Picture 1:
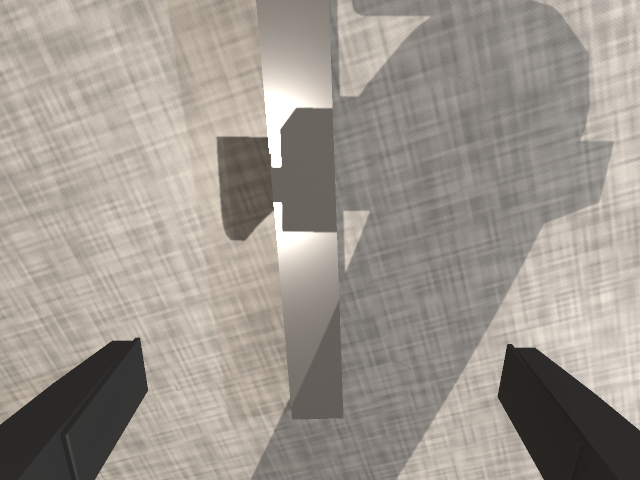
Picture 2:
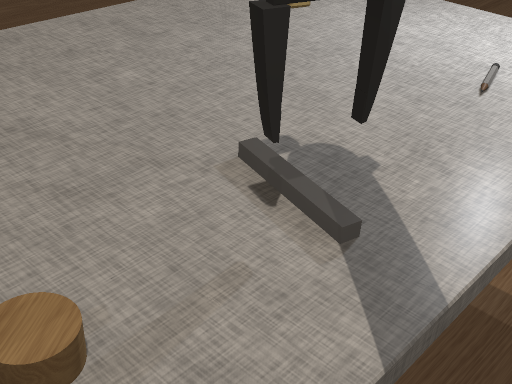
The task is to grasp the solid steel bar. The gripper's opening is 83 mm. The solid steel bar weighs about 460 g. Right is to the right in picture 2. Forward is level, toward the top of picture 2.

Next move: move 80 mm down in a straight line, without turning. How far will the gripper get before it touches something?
About 73 mm
